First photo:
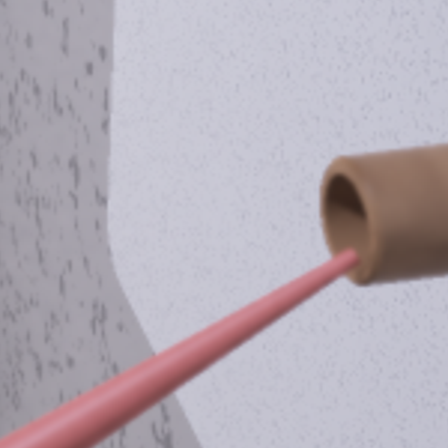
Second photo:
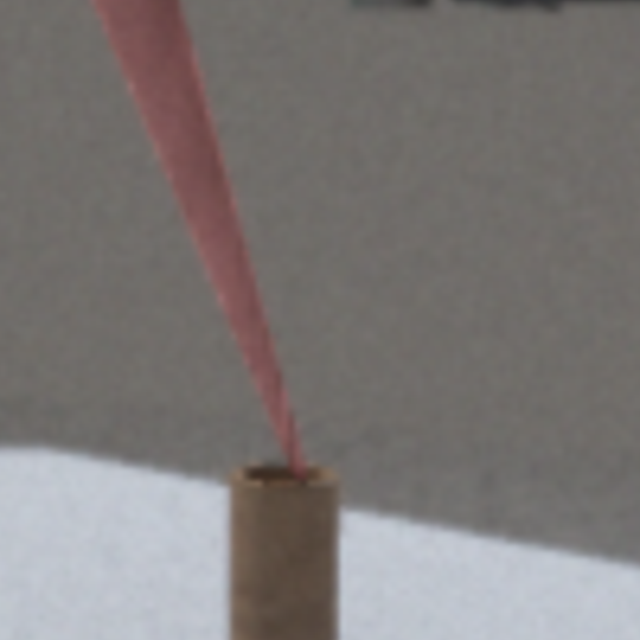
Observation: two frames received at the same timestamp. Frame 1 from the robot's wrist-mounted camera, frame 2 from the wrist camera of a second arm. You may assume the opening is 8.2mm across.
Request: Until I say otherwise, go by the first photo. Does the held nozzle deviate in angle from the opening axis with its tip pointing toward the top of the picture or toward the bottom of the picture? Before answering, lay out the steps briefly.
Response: Tip at [355, 255]
20 mm back along its center line: [144, 385]
If it were straight, that would be at [111, 286]
The difference has a component of 106.1 px toward the bottom of the picture
At about 12.29 px/mm, that's 106.1 / 12.29 = 8.6 mm
Its back end leans asin(8.6 / 20) = 25° that way, so its tip points toward the top of the picture
So: up
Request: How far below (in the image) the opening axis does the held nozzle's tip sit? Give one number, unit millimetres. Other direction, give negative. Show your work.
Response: Tip at [355, 255], opening at [346, 221]
Gap along the axis ≈ 0.5 mm
Pushed straight in, it lands at [361, 255]
Its miss has a component of 35.2 px toward the bottom of the picture
Scale that way ≈ 12.32 px/mm
Offset = 35.2 / 12.32 = 2.9 mm
So: 2.9
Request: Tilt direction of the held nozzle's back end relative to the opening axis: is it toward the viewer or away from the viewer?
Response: away
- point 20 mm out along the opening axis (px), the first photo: [106, 251]
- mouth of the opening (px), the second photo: [284, 473]
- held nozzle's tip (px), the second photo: [301, 475]
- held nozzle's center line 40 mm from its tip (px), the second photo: [174, 108]
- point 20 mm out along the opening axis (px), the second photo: [284, 263]
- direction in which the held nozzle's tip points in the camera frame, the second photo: [0.26, 0.75, 0.61]
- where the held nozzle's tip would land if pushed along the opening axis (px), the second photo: [301, 480]
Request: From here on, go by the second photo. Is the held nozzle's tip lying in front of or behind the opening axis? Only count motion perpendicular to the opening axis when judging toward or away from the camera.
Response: in front
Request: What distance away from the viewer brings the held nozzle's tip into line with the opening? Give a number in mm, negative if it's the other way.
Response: 2.9
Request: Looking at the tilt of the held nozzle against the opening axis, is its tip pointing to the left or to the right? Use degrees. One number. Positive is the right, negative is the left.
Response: 16
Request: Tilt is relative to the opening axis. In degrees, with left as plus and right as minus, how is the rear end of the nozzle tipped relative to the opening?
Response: +16°
